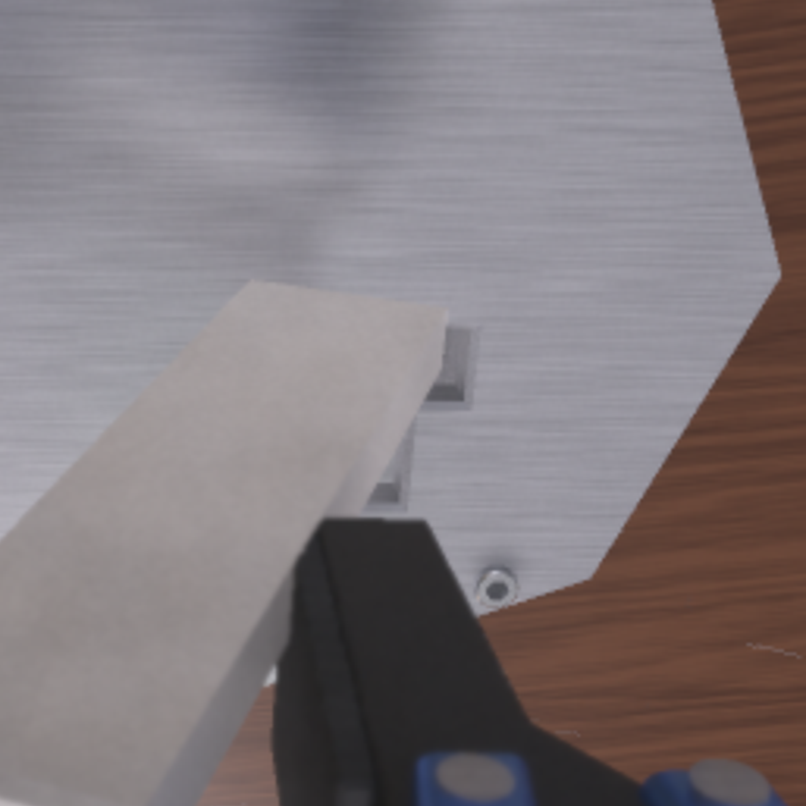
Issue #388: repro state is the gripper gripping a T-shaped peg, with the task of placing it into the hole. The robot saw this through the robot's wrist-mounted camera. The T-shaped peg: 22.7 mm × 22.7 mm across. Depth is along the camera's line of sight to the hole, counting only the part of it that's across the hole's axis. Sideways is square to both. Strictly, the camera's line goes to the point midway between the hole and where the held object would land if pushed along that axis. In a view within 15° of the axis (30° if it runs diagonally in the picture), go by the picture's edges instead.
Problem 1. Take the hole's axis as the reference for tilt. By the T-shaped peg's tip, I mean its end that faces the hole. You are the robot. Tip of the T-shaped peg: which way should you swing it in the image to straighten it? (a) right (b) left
b
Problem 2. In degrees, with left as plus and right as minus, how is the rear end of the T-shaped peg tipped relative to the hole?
+20°
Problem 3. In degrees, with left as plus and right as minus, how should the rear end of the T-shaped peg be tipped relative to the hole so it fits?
-20°
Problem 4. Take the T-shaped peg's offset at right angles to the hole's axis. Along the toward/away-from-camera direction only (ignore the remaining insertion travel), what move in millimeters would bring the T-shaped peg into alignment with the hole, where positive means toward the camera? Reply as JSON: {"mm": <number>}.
{"mm": -17}
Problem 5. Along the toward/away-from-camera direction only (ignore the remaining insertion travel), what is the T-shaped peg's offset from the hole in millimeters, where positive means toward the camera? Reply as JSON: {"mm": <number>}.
{"mm": 17}
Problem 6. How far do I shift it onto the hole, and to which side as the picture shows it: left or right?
1 mm to the right
